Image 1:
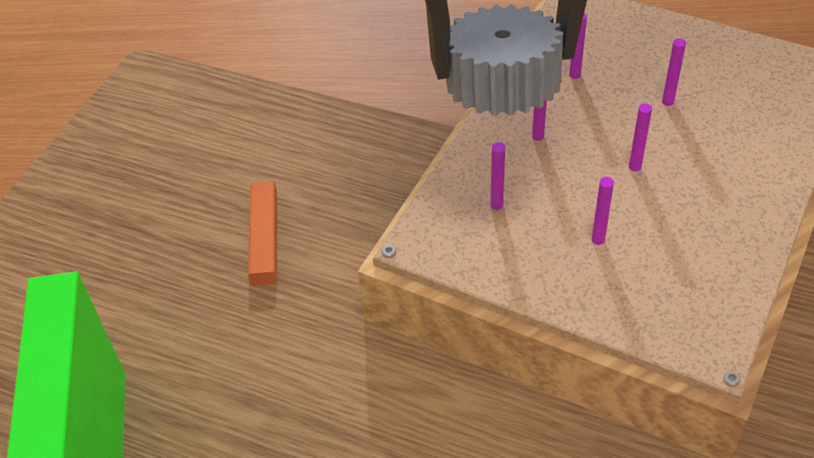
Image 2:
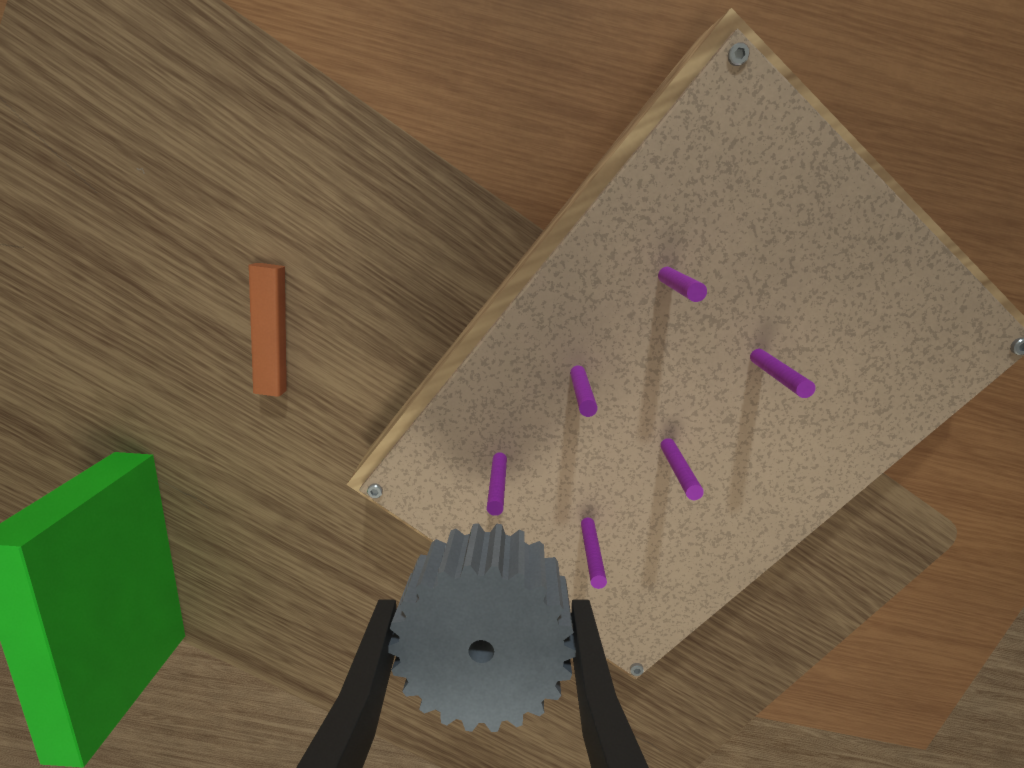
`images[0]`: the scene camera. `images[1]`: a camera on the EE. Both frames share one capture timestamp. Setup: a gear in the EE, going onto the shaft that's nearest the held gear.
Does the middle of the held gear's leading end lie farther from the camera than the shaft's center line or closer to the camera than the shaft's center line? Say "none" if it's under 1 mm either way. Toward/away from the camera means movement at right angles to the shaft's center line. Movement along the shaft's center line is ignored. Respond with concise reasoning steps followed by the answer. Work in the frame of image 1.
Image 1: leading end at (503, 82), shaft at (498, 147)
Image 2: leading end at (487, 598), shaft at (495, 508)
Let g be the gap along the axis, d the offset away from image 1's camera, and s the offset to the right in image 1
s ≈ 1.2 mm
In image 1 it looks 25.9 mm out along the axis: 0.71 g + 0.71 d = 25.9
In image 2 it looks 25.3 mm out along the axis: 0.54 g - 0.83 d + 0.16 s = 25.3
Solving: g = 40.4 mm, d = -3.9 mm
Answer: closer

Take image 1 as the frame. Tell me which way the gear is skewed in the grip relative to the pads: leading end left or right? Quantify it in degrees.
right, 1°

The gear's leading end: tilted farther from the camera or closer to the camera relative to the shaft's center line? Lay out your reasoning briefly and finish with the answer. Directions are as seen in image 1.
If it were straight, the gear would be seen about 48° from end-on
It's seen about 56° from end-on
Its rear end leans 56 - 48 = 8° farther from the camera, so its leading end points closer to the camera
Answer: closer

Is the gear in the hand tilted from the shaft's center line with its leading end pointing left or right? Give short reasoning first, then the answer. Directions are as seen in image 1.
Leading end at (503, 82)
20 mm back along its center line: (502, 40)
If it were straight, that would be at (504, 44)
The difference has a component of 2.2 px left
At about 2.56 px/mm, that's 2.2 / 2.56 = 0.9 mm
Its rear end leans asin(0.9 / 20) = 3° that way, so its leading end points right
Answer: right
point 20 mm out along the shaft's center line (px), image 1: (499, 113)
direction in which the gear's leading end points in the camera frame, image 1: [0.08, 0.75, 0.66]
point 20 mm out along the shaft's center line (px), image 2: (491, 542)
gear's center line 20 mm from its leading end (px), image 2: (482, 644)
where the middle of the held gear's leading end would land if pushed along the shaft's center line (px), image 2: (495, 518)
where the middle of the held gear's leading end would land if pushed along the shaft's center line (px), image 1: (501, 153)
